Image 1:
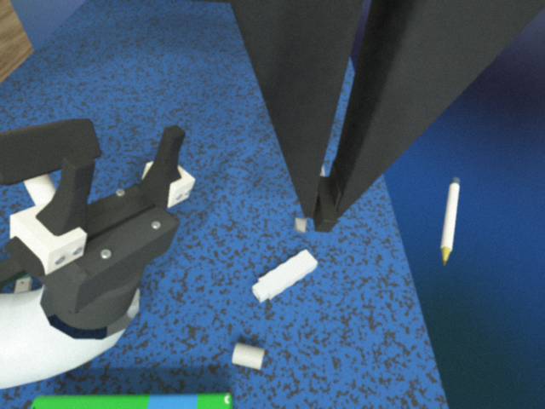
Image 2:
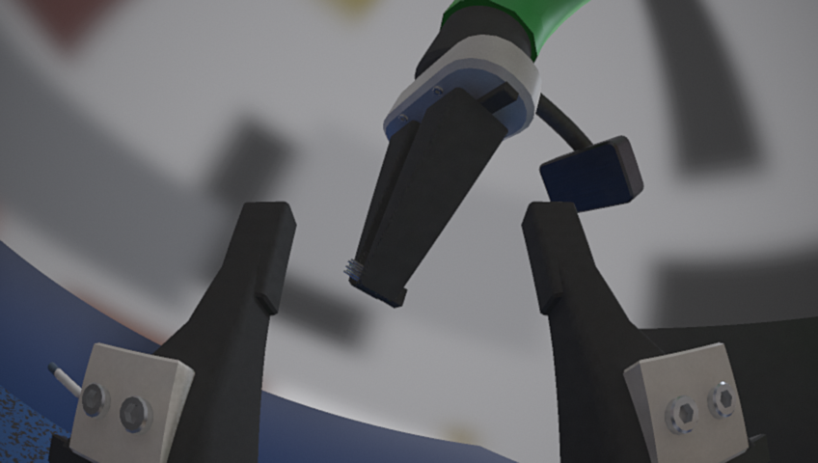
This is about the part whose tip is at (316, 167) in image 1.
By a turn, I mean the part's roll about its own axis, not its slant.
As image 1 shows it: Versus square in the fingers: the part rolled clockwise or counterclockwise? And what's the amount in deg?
13.4 degrees clockwise

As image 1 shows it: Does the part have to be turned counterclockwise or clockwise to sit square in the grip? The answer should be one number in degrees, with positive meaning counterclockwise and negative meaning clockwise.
13.4

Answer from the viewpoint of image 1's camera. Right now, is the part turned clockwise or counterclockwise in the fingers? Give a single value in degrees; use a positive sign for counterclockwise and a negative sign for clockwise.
-13.4

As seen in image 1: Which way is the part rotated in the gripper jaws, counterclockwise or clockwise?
clockwise
